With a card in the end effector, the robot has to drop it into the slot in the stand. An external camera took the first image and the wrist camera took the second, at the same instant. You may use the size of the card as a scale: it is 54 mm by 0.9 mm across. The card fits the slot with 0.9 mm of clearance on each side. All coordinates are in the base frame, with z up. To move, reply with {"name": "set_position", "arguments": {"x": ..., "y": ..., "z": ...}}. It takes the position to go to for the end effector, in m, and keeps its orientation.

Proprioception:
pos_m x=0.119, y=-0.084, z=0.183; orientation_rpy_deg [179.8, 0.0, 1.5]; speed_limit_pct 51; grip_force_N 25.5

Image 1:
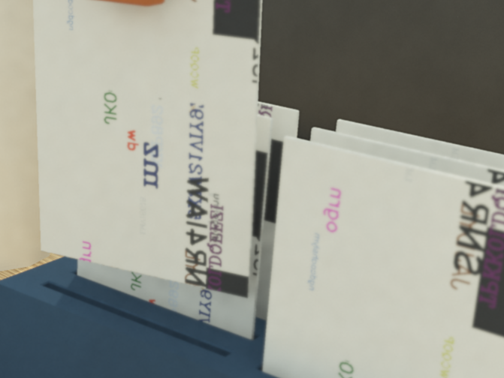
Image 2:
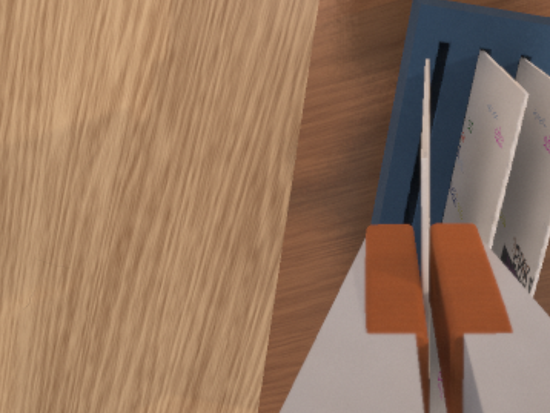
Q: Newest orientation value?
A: [179.8, 0.0, 1.5]

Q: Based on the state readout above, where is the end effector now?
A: x=0.119, y=-0.084, z=0.183
